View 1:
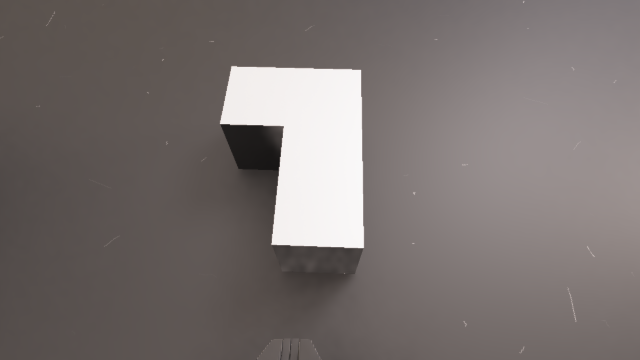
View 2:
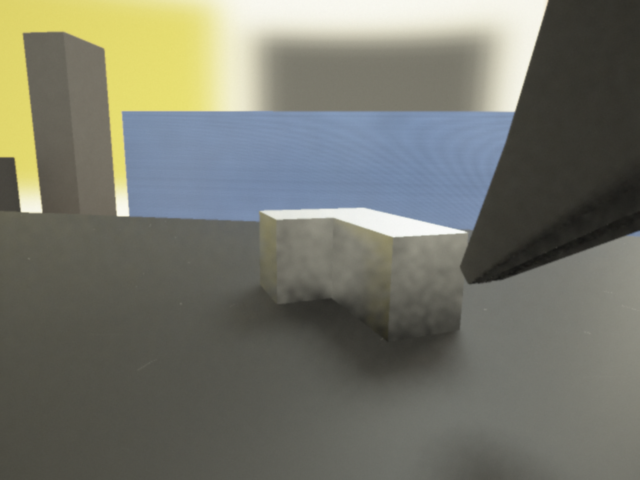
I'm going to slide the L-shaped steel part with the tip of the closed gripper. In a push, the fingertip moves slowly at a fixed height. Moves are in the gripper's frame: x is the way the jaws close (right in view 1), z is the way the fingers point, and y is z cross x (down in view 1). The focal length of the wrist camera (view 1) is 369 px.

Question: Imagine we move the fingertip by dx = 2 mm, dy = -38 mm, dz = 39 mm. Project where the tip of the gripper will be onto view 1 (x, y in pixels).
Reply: (302, 179)

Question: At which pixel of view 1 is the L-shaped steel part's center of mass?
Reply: (306, 157)

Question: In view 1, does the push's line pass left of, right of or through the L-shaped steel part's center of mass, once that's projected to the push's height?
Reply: Through it

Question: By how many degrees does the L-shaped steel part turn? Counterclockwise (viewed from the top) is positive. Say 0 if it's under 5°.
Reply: 0

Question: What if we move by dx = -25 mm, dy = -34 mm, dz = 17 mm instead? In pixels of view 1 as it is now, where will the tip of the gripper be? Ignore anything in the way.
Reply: (212, 215)
